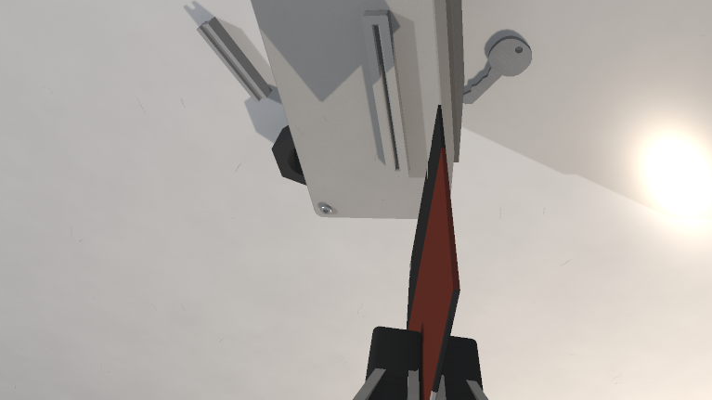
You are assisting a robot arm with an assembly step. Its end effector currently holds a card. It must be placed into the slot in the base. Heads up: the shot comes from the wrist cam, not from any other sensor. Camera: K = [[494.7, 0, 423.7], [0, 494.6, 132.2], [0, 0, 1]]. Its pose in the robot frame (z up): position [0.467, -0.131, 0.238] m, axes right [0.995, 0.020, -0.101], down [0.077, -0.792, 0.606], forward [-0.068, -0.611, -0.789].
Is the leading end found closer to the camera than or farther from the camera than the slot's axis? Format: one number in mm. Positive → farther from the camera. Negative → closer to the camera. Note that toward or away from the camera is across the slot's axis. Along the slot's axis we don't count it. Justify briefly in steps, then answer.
Leading end at (424, 188), slot at (387, 105)
Gap along the axis ≈ 18.1 mm
Pushed straight in, it lands at (430, 151)
Its miss has a component of 35.6 px farther from the camera
Scale that way ≈ 2.43 px/mm
Offset = 35.6 / 2.43 = 14.7 mm
So: +14.7

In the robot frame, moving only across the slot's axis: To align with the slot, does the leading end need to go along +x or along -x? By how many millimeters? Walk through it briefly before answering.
Move right ≈ -16.5 mm, along [0.99, -0.16, 0.00]
Move farther from the camera ≈ -14.7 mm, along [-0.16, -0.99, 0.00]
x: -16.5 × 0.99 + -14.7 × -0.16 = -14.0 mm
So: -x, 14.0 mm

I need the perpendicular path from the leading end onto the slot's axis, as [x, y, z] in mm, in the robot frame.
[-14.0, 17.1, 0.0]

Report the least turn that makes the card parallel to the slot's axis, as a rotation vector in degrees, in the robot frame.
[19, -5, 0]

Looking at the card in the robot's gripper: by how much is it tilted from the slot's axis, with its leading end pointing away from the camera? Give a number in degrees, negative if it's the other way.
+19

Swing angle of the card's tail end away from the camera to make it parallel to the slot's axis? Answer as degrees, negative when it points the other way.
+19

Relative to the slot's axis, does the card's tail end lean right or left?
Right

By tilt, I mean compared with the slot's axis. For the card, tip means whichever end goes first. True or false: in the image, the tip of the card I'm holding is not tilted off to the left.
False

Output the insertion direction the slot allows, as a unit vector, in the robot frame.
[0.00, 0.00, -1.00]

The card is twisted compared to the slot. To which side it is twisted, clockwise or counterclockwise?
Clockwise

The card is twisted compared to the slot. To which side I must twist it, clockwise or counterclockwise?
Counterclockwise
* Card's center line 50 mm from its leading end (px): (423, 290)
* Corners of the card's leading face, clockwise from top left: (437, 108), (440, 109), (413, 260), (410, 259)
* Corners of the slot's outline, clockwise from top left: (373, 29), (378, 29), (398, 168), (395, 168)
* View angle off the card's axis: 25°
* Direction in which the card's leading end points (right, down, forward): [0.00, -0.32, 0.95]
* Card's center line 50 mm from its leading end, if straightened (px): (402, 342)
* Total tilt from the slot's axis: 19°
